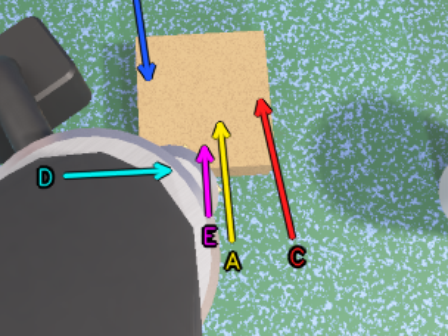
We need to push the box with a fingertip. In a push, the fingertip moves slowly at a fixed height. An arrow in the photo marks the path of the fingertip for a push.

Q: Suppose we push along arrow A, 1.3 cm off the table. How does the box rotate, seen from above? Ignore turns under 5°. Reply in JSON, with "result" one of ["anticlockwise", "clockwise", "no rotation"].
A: {"result": "anticlockwise"}
